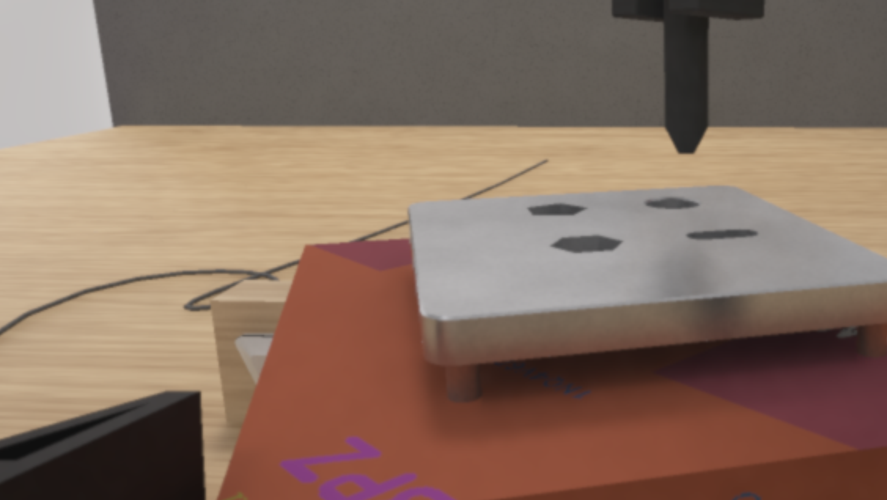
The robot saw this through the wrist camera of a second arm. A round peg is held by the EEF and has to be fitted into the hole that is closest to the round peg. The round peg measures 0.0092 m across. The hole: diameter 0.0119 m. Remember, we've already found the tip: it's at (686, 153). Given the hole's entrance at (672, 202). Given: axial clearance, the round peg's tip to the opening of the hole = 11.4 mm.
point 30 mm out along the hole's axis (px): (673, 62)
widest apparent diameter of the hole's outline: 54 px
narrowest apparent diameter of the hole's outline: 11 px
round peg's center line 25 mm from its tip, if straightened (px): (688, 31)
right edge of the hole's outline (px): (699, 203)

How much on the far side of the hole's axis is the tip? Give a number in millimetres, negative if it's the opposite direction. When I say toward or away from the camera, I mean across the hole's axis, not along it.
-2.9
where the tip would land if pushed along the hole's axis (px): (685, 205)
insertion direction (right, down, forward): [0.01, 0.96, 0.27]
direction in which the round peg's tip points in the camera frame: [0.02, 0.97, 0.26]
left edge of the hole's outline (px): (645, 202)

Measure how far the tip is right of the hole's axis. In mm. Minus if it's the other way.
2.9
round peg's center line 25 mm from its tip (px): (686, 31)

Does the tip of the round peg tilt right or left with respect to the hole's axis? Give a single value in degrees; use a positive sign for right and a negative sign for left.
1
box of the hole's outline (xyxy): [645, 197, 699, 208]
